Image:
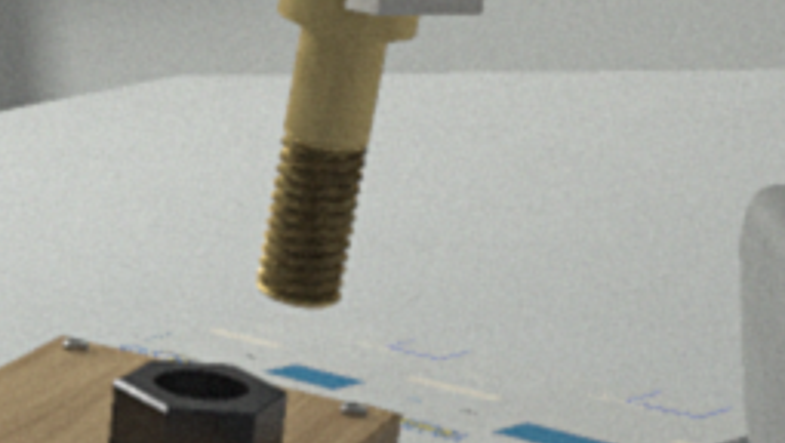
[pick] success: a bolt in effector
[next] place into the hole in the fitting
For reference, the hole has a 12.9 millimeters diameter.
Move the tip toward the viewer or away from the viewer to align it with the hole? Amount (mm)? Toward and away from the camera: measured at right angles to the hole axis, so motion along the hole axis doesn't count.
9.7 mm toward
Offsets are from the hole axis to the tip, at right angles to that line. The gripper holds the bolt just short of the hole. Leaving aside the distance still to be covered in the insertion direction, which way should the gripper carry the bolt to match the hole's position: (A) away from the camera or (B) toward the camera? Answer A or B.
B
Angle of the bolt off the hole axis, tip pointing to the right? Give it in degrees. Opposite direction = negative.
-4
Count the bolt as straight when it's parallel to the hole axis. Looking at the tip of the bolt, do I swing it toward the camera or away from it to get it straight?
Toward
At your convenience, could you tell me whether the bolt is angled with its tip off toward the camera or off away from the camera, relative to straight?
Away
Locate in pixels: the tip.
(297, 292)
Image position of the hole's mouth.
(201, 384)
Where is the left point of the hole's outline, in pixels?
(153, 379)
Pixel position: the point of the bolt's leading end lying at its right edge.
(339, 300)
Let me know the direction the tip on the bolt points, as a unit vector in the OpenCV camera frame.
[-0.15, 0.97, 0.20]
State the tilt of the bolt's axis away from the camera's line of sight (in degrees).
69
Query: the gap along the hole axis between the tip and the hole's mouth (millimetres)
11.2
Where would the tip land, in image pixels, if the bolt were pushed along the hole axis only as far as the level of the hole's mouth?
(289, 372)
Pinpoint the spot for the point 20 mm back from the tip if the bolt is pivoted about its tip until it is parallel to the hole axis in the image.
(312, 147)
